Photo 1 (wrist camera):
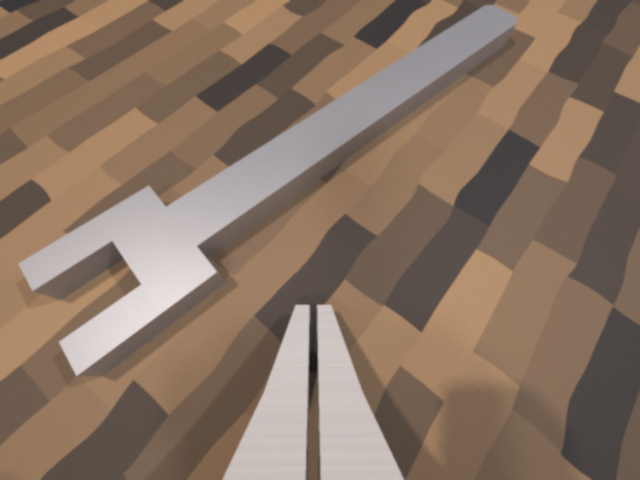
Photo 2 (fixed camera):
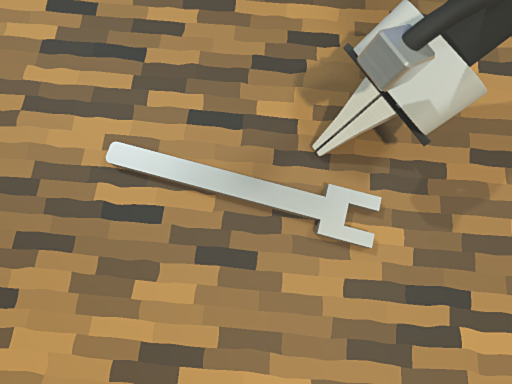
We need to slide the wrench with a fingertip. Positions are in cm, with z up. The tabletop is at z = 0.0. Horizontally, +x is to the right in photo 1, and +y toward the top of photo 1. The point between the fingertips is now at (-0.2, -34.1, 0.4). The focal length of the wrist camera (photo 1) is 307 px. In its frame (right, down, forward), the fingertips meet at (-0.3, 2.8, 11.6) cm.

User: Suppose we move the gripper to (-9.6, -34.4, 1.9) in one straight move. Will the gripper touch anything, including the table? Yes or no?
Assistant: Yes
